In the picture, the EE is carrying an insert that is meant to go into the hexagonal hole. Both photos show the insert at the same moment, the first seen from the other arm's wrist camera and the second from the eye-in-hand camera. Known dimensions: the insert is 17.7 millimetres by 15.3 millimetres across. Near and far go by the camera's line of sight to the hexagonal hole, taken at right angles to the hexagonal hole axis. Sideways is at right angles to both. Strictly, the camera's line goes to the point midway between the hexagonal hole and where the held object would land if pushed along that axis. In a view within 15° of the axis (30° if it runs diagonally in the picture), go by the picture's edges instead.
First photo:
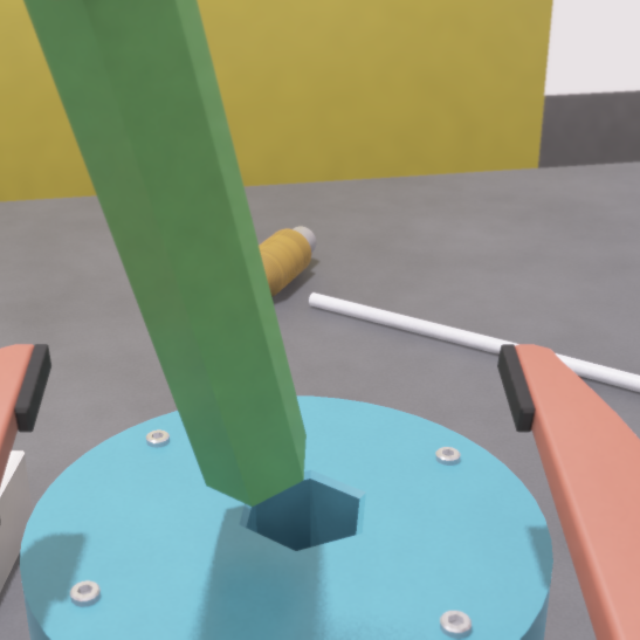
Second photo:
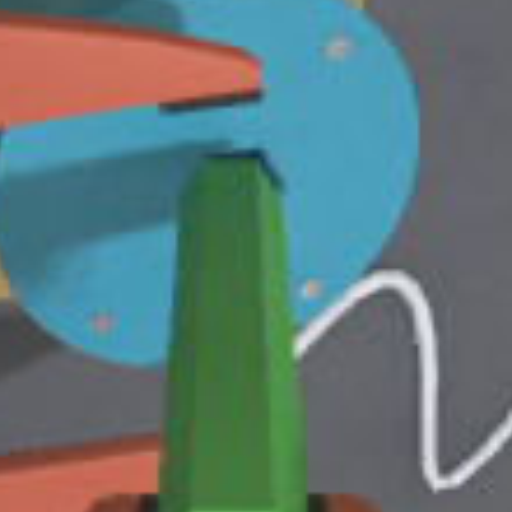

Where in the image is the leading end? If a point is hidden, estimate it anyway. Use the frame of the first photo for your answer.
(258, 463)

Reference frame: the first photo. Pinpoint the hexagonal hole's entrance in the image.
(304, 508)

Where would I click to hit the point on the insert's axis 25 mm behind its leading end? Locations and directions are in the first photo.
(223, 352)

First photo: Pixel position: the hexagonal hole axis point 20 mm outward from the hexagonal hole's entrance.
(303, 401)

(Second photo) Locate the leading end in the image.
(230, 198)

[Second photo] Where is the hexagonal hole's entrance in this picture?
(232, 196)

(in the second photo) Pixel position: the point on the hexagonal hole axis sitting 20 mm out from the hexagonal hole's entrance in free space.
(270, 254)

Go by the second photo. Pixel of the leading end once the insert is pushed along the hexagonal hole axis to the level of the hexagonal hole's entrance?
(210, 168)

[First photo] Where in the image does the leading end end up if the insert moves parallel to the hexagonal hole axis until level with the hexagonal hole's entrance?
(259, 521)

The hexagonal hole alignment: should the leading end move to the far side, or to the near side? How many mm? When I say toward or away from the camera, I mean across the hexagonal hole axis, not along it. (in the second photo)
far side, 8.1 mm

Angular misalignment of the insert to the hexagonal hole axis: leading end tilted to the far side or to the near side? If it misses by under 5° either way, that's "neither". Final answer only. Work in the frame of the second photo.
far side

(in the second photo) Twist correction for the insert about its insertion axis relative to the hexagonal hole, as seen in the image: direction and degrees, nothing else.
clockwise 1.9°

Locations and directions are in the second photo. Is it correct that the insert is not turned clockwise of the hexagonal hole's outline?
Yes

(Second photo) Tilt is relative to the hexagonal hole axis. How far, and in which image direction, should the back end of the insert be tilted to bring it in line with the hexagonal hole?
12.8° to the right

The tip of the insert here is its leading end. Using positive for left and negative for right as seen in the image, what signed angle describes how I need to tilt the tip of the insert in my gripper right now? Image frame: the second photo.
12.8°
